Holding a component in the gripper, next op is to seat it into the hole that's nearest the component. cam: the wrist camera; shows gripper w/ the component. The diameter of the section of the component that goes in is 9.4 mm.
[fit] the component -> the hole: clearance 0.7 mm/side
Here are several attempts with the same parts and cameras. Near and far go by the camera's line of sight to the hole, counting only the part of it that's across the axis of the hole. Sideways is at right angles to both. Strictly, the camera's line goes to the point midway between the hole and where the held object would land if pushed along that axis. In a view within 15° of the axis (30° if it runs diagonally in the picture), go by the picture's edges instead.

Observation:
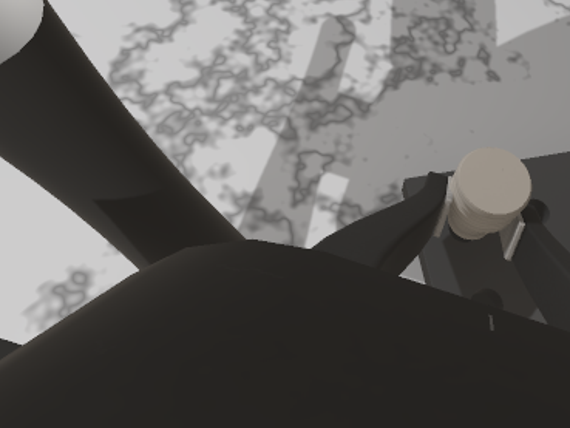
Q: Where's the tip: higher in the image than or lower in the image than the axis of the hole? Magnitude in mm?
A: 0.0 mm

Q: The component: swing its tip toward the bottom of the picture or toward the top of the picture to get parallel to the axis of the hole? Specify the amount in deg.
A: 0°

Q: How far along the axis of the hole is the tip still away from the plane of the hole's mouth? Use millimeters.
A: 0.1 mm

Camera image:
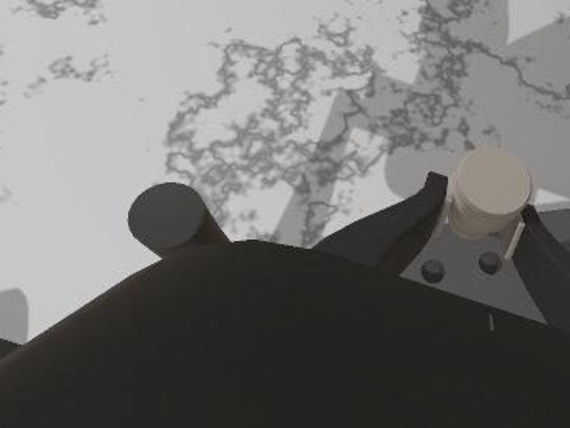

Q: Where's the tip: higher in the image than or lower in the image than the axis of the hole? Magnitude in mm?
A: higher, 1.4 mm

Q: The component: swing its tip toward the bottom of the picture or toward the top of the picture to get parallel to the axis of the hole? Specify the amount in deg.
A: 0°

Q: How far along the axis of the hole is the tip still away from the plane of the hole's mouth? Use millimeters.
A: 53.6 mm

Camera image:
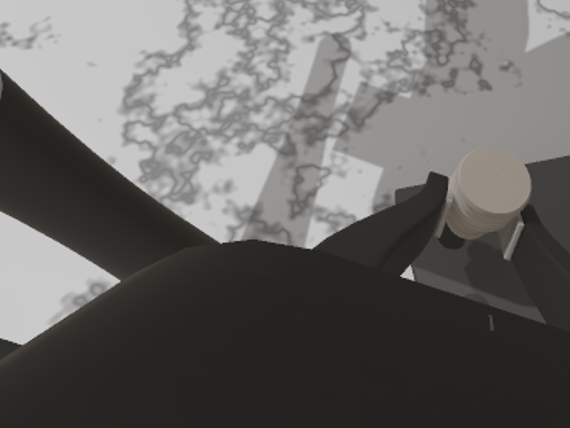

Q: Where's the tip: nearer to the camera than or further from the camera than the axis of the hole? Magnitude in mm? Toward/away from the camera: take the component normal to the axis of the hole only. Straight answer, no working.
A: further, 1.2 mm

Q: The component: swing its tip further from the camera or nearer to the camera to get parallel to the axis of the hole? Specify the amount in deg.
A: further, 2°

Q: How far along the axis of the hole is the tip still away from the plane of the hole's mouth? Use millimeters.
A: 7.7 mm

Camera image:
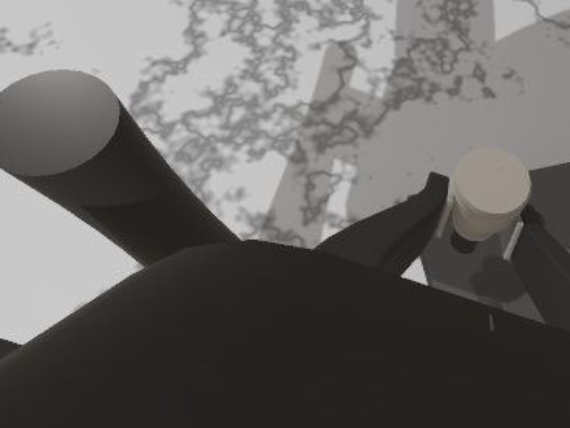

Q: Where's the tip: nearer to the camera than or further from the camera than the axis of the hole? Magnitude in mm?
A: nearer, 0.5 mm

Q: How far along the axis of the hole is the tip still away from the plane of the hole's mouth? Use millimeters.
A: 11.8 mm

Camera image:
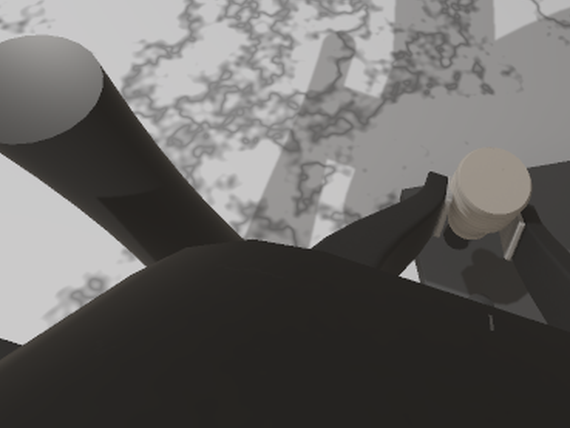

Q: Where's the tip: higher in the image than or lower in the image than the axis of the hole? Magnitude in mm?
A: lower, 0.4 mm

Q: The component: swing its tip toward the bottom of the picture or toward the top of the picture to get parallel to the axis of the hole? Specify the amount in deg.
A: 0°

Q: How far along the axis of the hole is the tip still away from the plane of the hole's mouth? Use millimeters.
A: 9.9 mm

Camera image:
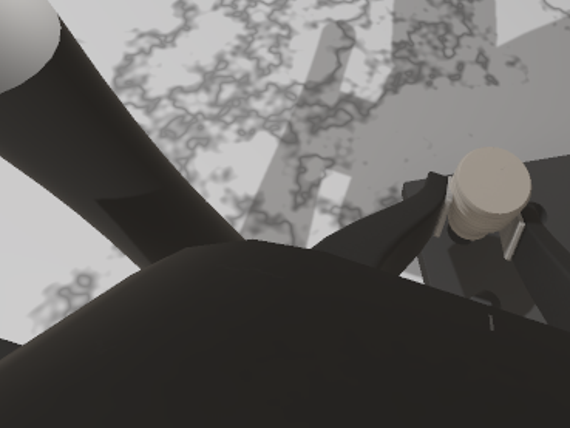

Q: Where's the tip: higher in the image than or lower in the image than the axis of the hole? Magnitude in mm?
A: 0.0 mm

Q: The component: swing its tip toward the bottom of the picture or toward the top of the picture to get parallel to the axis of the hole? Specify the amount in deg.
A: 0°

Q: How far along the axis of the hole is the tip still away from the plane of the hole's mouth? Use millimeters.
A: 2.8 mm

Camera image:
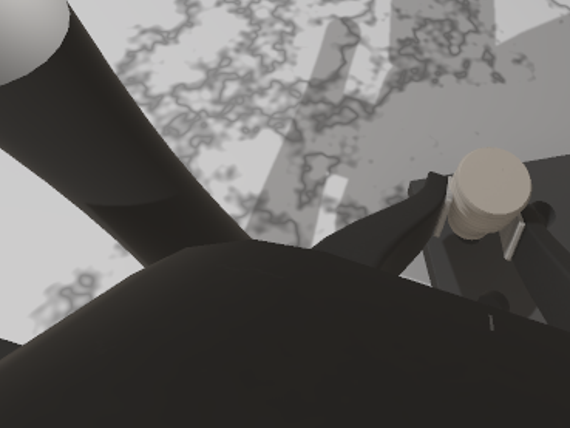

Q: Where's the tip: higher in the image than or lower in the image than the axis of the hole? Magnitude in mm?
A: higher, 0.6 mm

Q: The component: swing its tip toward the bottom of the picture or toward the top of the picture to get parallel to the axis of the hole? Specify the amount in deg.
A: 0°

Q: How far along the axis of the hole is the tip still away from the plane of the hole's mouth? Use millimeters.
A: 0.1 mm

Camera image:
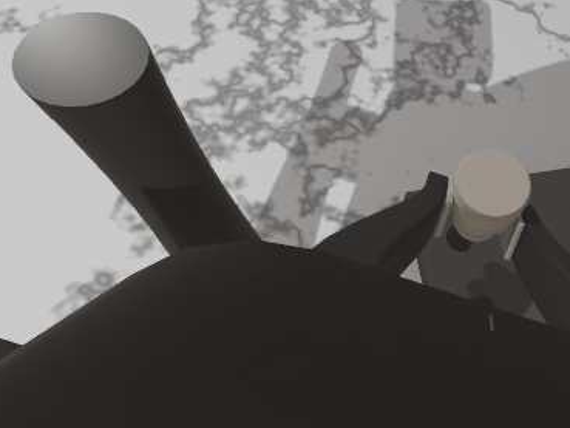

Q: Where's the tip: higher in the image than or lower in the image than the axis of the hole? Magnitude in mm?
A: lower, 1.6 mm

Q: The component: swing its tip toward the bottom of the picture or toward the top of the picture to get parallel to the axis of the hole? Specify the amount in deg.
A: down, 2°

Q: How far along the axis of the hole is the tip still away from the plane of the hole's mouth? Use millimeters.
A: 13.3 mm
